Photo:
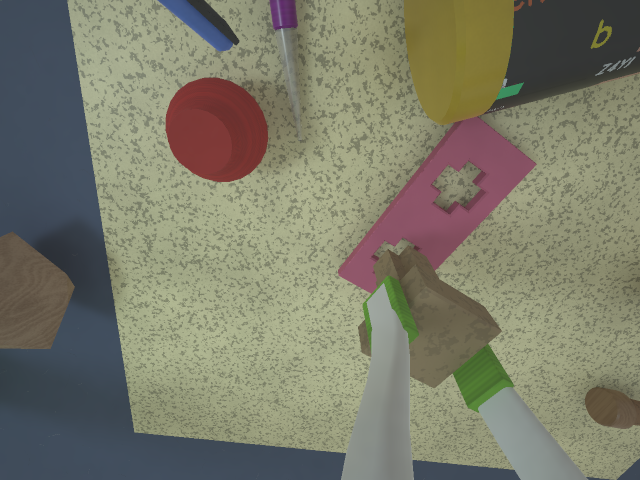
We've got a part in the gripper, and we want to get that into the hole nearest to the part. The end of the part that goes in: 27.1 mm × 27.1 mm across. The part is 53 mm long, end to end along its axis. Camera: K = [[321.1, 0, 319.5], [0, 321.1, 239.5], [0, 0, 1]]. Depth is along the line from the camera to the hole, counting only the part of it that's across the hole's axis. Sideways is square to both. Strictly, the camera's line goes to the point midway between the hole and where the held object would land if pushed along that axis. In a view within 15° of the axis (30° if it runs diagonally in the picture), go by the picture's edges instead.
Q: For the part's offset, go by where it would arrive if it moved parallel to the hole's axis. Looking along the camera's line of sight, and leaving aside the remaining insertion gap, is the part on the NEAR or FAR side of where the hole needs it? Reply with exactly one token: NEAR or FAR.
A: NEAR
